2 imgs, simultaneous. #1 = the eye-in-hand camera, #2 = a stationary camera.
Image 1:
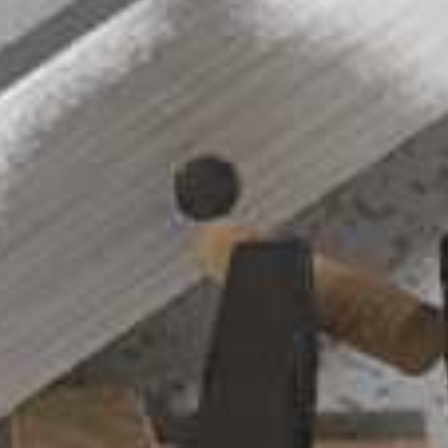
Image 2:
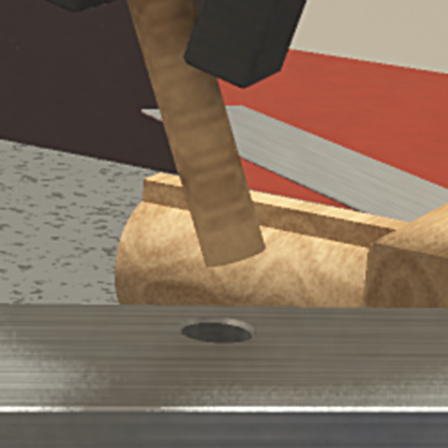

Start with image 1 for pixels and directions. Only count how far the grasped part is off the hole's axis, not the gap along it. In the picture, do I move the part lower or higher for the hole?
Move it higher in the picture.
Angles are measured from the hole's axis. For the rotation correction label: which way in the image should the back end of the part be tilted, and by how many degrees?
Left, 21°
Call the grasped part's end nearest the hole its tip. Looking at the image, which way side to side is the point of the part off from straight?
Left
